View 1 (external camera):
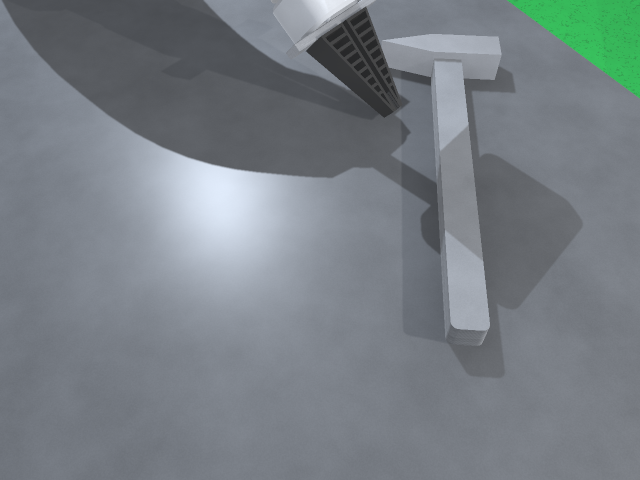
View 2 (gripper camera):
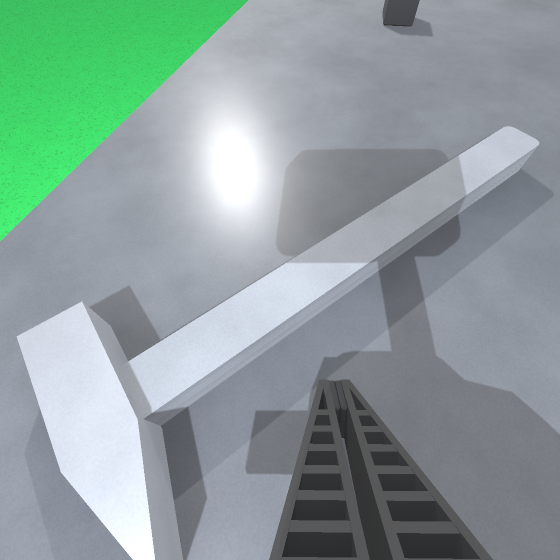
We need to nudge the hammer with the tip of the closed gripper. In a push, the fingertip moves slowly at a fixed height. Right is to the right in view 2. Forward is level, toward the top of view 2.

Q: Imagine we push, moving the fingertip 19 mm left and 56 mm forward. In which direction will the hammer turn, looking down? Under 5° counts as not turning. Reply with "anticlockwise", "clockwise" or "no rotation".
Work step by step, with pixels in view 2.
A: The push goes from (333, 393) to (279, 265).
In view 2, it goes mostly up.
The center of mass is at (153, 377).
The push's line passes right of the center of mass.
Pushing up, right of the center of mass, turns it counterclockwise.
Answer: anticlockwise

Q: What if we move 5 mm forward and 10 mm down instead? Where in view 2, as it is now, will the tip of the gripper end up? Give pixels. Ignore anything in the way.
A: (328, 387)

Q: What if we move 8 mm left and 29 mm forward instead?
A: (306, 319)

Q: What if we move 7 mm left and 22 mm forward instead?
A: (310, 336)

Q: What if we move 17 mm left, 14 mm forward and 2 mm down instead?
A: (286, 357)

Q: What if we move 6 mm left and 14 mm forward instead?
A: (314, 356)
